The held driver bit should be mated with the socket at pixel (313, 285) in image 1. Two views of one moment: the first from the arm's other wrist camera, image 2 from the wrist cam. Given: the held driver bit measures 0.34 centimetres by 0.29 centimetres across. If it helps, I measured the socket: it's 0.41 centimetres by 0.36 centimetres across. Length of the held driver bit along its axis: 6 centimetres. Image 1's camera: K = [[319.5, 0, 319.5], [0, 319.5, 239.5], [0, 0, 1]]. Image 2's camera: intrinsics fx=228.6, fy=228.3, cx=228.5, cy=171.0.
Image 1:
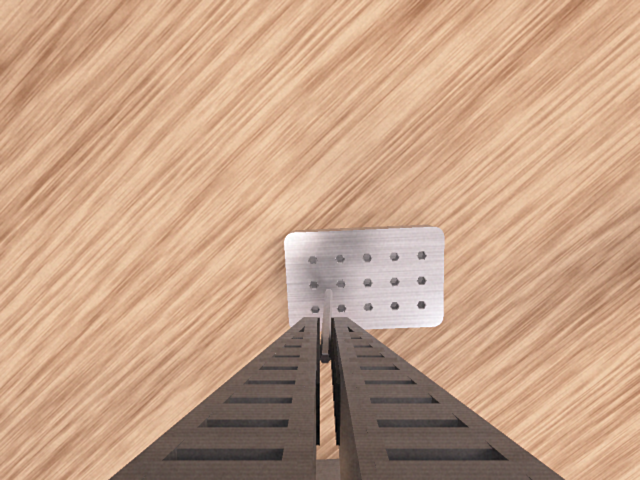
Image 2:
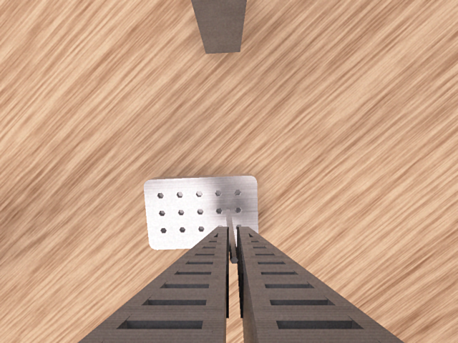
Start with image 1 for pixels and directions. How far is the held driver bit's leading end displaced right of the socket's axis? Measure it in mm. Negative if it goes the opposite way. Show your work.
Leading end at (328, 291), socket at (313, 285)
Gap along the axis ≈ 6.0 mm
Pushed straight in, it lands at (328, 287)
Its miss has a component of 14.5 px right
Scale that way ≈ 2.09 px/mm
Offset = 14.5 / 2.09 = 6.9 mm
So: 6.9
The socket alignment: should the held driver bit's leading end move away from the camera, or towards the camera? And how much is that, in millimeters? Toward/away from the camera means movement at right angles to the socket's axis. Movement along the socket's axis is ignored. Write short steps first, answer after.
Image 1: leading end at (328, 291), socket at (313, 285)
Image 2: leading end at (228, 211), socket at (238, 210)
Let g be the gap along the axis, d the offset away from image 1's camera, and s the offset to the right in image 1
s ≈ 7.0 mm
In image 1 it looks 2.5 mm out along the axis: 0.28 g + 0.96 d - 0.08 s = 2.5
In image 2 it looks -0.2 mm out along the axis: 0.31 g - 0.94 d - 0.11 s = -0.2
Solving: g = 6.1 mm, d = 1.4 mm
So: towards, 1.4 mm
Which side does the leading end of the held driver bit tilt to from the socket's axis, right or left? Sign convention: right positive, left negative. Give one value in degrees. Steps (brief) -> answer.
Leading end at (328, 291)
50 mm back along its center line: (325, 342)
If it were straight, that would be at (333, 341)
The difference has a component of 7.4 px left
At about 3.27 px/mm, that's 7.4 / 3.27 = 2.3 mm
Its rear end leans asin(2.3 / 50) = 3° that way, so its leading end points right
So: 3
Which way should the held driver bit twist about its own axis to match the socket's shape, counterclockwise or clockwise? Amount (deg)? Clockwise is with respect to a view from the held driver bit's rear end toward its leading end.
Can't tell exactly from this view: somewhere between 4 deg clockwise and 31 deg counterclockwise. I'd look again from closer, or from another side.
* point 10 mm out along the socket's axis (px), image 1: (313, 291)
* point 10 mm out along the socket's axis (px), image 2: (239, 215)
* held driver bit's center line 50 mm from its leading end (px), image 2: (232, 248)
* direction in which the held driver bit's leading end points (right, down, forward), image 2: [-0.05, -0.14, 0.99]
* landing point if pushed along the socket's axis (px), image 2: (228, 208)
